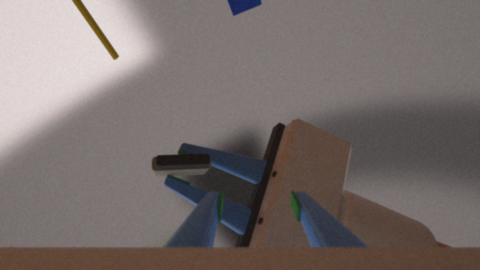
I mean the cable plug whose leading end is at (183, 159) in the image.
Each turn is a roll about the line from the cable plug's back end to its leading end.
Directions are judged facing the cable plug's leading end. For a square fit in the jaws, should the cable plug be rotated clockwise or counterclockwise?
clockwise

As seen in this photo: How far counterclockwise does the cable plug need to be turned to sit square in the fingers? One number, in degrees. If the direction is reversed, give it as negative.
-24.9

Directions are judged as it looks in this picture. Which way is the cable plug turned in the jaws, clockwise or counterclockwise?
counterclockwise

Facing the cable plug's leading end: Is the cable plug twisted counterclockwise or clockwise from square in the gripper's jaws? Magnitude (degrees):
counterclockwise, 24.9°
